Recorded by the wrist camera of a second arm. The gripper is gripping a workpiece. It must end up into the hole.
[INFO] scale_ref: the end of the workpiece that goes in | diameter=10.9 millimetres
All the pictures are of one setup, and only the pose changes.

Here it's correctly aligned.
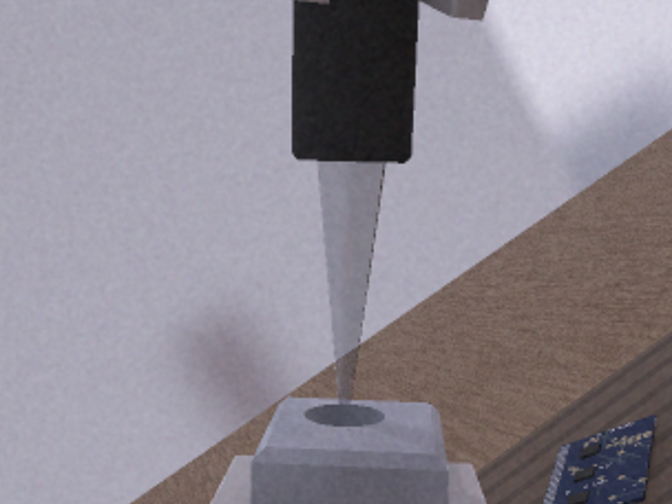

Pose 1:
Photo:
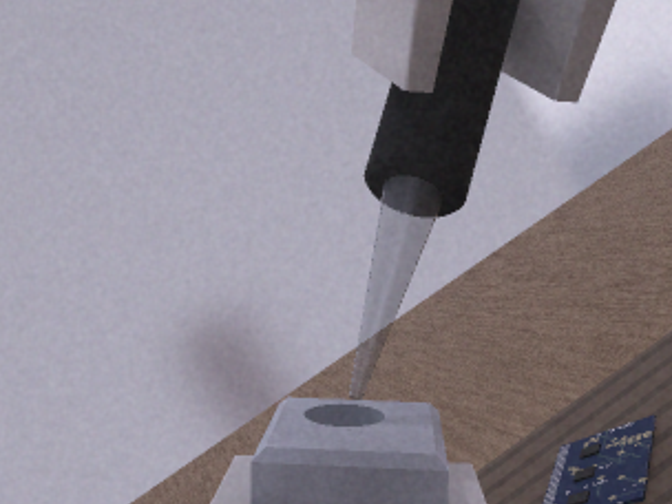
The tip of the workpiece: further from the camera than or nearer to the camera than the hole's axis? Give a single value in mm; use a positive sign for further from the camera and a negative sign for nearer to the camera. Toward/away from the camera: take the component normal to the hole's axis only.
-2.0
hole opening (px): (344, 414)

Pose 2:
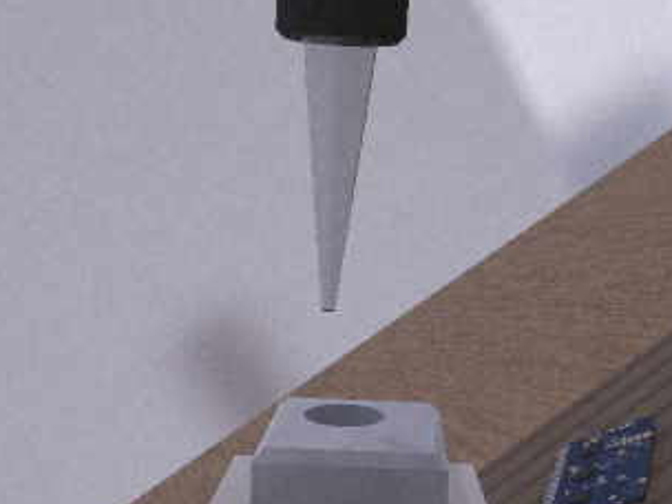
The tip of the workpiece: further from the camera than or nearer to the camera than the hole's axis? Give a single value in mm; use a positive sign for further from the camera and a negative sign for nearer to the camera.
-4.8
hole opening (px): (344, 414)

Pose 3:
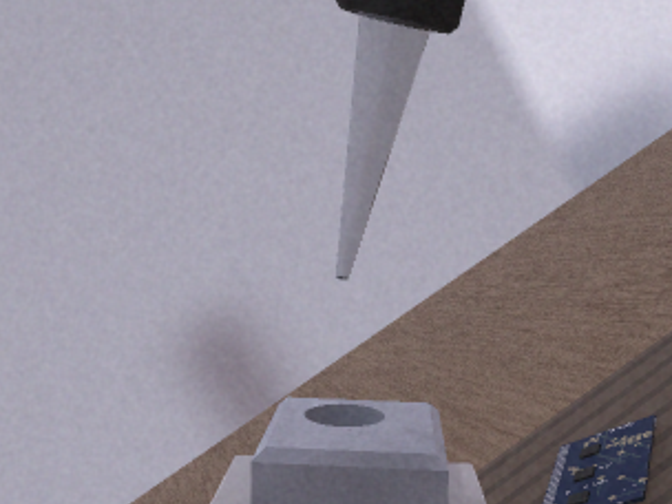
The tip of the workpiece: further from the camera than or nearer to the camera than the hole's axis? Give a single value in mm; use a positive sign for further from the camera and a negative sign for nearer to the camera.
2.6
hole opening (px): (344, 414)

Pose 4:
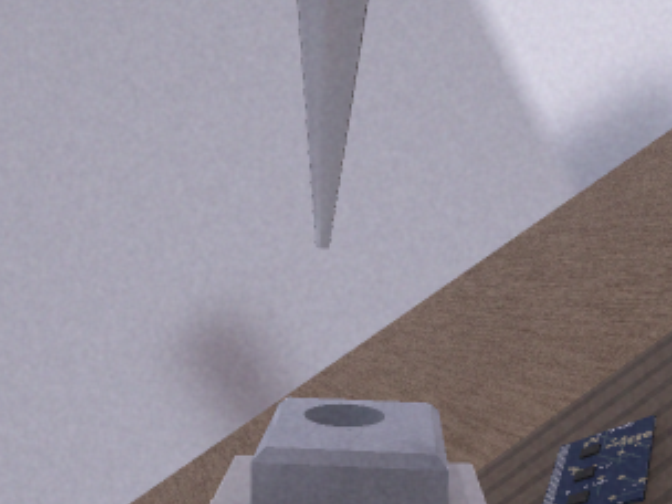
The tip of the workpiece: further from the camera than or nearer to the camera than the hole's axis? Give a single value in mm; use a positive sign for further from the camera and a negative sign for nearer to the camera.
-1.0
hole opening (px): (344, 414)

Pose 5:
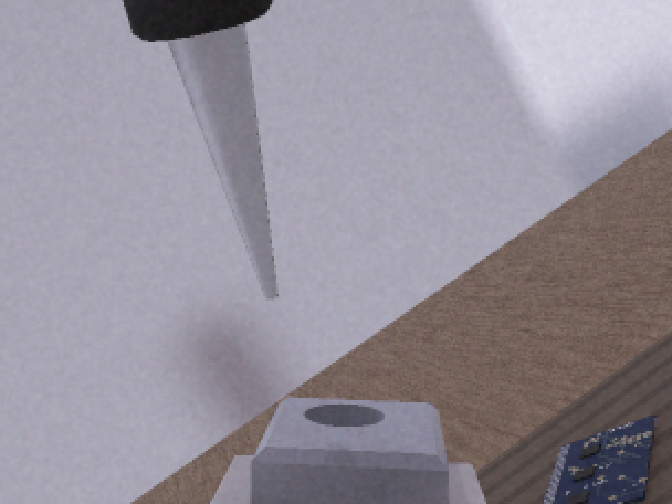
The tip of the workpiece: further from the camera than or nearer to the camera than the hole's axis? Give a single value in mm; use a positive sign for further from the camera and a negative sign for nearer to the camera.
-6.1
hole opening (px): (344, 414)
